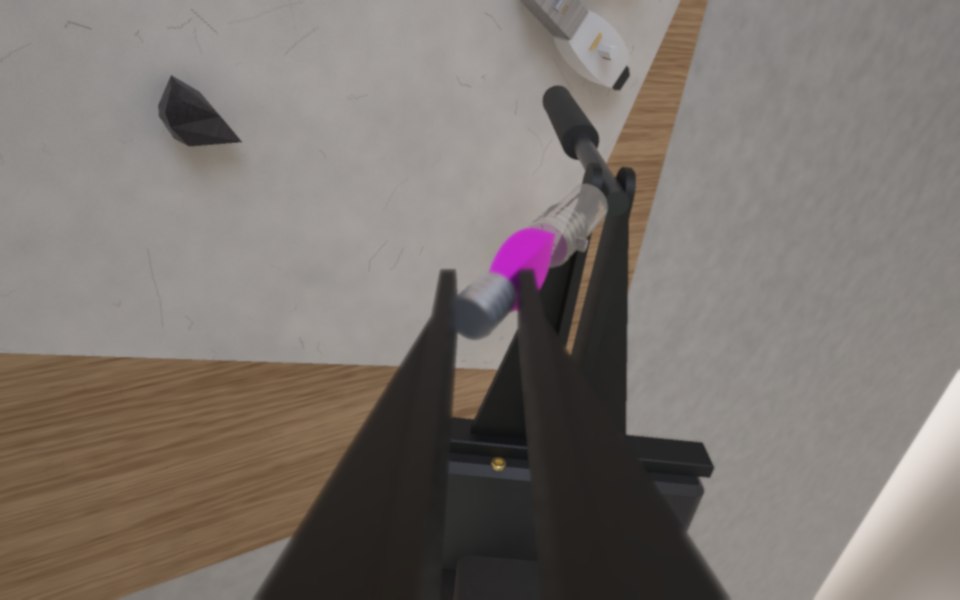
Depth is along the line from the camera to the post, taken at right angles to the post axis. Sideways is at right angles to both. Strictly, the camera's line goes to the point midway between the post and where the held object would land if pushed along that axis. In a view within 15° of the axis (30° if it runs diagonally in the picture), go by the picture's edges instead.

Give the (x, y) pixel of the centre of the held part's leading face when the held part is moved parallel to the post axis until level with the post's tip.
(584, 201)

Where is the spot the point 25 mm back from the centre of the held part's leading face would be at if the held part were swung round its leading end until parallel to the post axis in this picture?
(603, 245)

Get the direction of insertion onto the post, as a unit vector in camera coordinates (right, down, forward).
[0.01, -0.48, 0.88]

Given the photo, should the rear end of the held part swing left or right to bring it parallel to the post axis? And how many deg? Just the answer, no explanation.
23° right

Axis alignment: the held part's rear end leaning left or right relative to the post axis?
Left

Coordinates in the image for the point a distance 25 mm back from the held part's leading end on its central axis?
(549, 240)

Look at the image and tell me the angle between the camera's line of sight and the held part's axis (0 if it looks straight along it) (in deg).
26

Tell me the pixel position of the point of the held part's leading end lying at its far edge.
(594, 225)

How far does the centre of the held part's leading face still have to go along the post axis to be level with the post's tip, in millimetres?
2.5 mm

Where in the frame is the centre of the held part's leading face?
(586, 205)

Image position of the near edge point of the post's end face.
(611, 193)

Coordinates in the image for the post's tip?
(616, 203)

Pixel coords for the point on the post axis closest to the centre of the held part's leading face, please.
(618, 207)

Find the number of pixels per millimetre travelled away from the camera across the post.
3.6

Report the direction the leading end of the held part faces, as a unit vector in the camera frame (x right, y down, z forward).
[0.46, -0.44, 0.77]

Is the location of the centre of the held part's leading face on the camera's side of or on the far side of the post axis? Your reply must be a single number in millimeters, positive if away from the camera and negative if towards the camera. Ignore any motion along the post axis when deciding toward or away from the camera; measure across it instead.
-4.6

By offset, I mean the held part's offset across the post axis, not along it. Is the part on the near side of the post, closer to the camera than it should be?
Yes
